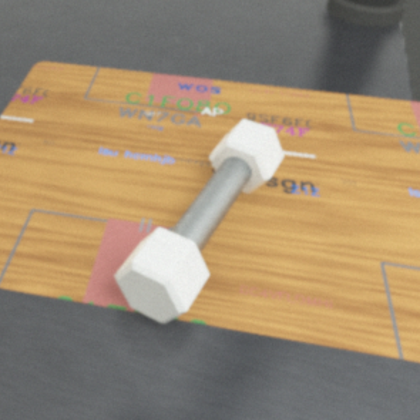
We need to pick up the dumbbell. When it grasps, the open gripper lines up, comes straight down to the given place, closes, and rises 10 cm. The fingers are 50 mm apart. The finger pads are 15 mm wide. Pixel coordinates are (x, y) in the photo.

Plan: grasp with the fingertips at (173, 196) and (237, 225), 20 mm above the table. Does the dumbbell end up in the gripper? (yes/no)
yes
